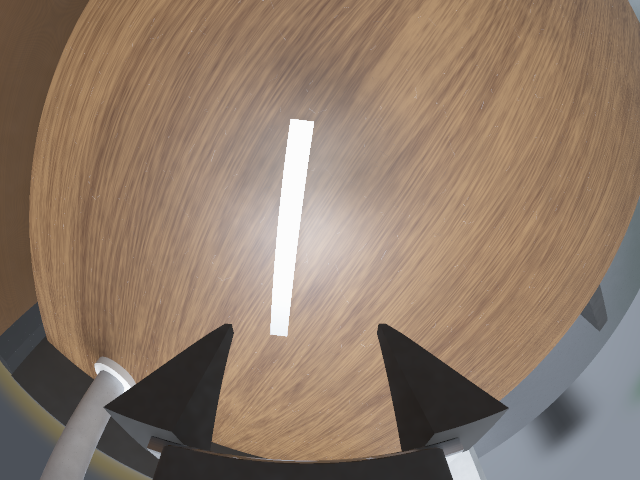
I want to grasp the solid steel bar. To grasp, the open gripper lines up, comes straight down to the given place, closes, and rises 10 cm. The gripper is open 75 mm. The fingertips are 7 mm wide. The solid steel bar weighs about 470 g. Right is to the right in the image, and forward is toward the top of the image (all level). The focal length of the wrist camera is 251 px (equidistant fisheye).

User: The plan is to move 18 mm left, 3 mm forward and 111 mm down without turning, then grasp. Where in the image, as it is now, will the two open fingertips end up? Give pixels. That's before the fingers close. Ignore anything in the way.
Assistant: (245, 242) and (328, 242)

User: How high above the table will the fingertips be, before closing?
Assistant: 8 mm

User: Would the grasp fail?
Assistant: No

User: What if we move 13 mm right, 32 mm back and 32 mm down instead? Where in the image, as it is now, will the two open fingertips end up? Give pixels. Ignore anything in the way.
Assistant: (271, 333) and (379, 331)

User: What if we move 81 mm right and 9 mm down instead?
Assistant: (385, 315) and (490, 303)

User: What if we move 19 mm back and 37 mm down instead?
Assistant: (251, 314) and (362, 313)

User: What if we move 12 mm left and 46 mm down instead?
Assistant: (232, 283) and (344, 283)
